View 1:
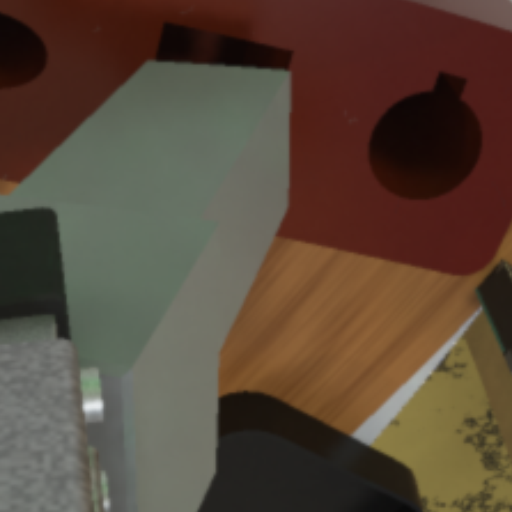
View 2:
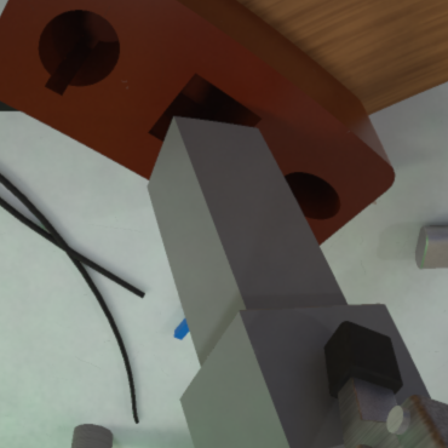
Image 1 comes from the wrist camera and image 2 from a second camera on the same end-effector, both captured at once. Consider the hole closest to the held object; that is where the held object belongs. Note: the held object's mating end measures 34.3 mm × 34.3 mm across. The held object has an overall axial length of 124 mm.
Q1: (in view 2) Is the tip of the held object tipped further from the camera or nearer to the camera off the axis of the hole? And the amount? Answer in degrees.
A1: 9° nearer
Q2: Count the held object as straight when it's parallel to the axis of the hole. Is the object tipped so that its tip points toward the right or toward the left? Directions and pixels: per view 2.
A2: Its tip points toward the left.
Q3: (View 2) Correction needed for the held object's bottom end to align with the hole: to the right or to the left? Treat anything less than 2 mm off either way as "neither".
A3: neither
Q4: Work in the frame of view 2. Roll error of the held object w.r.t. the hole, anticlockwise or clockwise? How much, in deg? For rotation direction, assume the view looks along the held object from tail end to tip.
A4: 17° anticlockwise
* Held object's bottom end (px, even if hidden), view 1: [220, 132]
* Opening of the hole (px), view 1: [213, 96]
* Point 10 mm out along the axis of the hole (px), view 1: [216, 112]
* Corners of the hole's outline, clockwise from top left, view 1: [164, 21], [293, 51], [257, 166], [135, 139]
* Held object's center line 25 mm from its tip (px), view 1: [190, 175]
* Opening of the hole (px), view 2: [204, 124]
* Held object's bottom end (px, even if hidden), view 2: [200, 155]
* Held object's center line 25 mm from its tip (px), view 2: [218, 200]
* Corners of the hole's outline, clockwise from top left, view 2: [195, 72], [262, 118], [212, 171], [147, 132]
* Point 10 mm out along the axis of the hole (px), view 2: [203, 136]
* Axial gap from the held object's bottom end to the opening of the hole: 24 mm
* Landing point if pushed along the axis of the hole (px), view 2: [203, 127]
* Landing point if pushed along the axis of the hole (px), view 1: [213, 92]
